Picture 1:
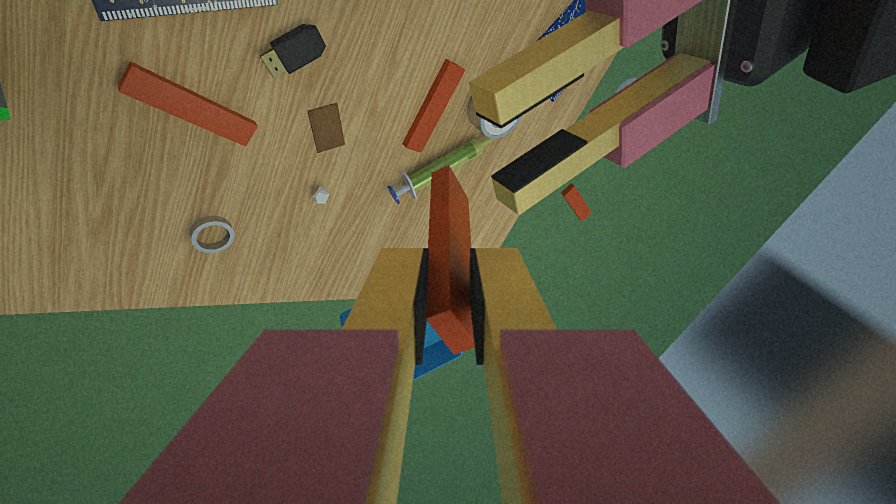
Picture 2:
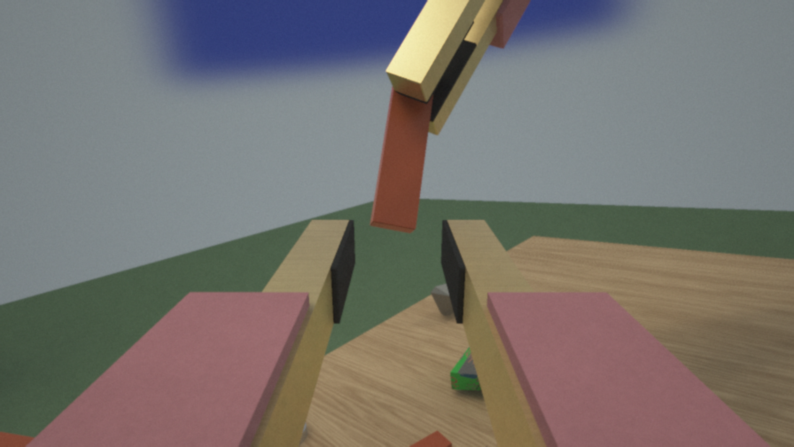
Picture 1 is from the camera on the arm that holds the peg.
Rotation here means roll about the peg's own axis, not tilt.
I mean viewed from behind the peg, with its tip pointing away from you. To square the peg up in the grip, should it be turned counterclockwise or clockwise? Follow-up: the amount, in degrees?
clockwise, 27°
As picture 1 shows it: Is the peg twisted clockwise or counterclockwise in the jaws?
counterclockwise
